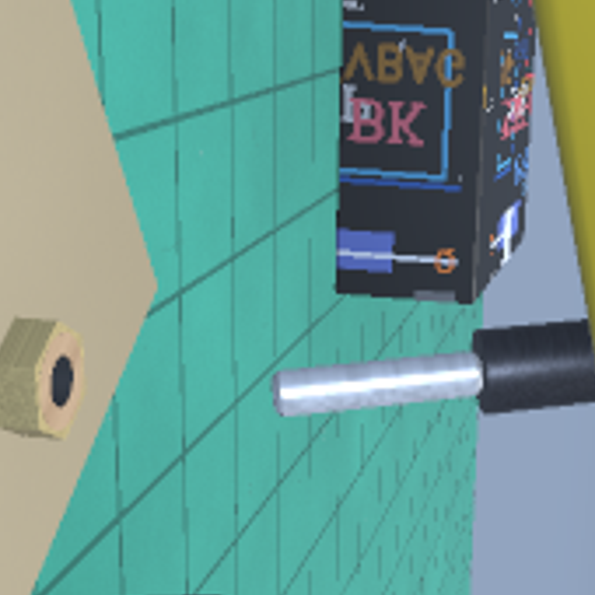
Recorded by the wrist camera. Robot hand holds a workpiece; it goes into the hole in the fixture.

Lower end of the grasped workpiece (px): (272, 394)
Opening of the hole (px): (61, 381)
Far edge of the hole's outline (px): (72, 382)
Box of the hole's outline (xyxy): [49, 354, 72, 407]
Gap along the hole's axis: 19 mm
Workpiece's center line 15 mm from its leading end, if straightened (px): (447, 409)
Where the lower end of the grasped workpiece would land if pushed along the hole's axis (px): (60, 376)

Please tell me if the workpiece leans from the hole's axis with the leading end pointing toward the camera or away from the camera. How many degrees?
17° toward

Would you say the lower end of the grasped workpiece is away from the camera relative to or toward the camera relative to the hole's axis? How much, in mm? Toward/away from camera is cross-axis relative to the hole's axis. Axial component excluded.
0 mm
